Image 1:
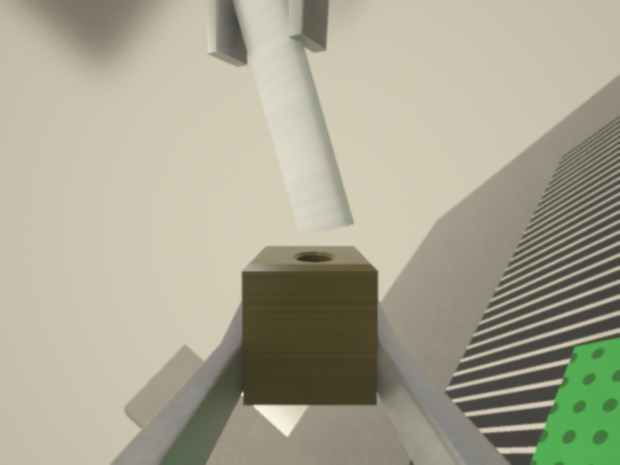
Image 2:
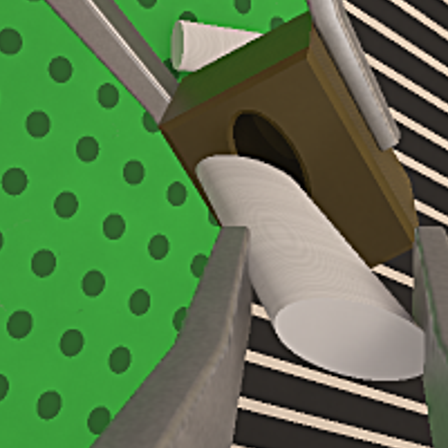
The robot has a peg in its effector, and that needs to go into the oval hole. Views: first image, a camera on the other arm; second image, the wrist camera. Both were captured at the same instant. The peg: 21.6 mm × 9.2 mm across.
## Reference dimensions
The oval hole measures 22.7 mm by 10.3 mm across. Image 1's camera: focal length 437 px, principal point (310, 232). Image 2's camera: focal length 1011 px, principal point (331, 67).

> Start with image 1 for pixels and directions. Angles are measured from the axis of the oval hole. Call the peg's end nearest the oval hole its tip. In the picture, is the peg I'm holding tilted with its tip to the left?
No

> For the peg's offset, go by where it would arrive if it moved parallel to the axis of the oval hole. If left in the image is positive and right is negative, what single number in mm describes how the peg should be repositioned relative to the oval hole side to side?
+3.4 mm

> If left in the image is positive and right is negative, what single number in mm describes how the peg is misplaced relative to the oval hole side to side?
-3.4 mm
